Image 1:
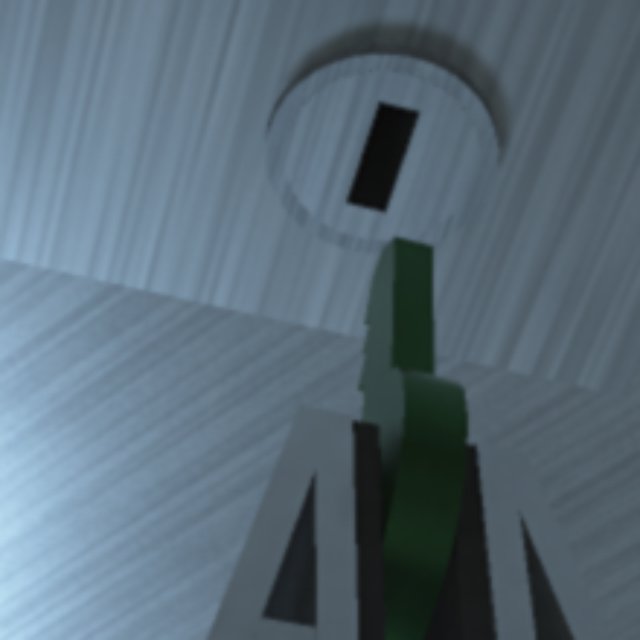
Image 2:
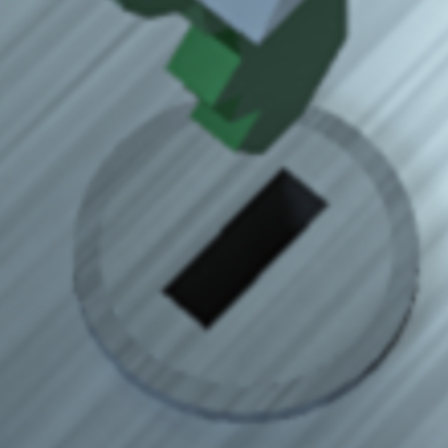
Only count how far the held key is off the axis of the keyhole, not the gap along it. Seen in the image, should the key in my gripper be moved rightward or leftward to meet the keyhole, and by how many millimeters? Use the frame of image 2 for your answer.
Leftward, 0.8 mm
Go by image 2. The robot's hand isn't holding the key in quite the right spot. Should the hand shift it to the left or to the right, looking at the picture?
It should shift it to the left.
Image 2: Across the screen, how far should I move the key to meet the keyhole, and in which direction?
0.8 mm to the left
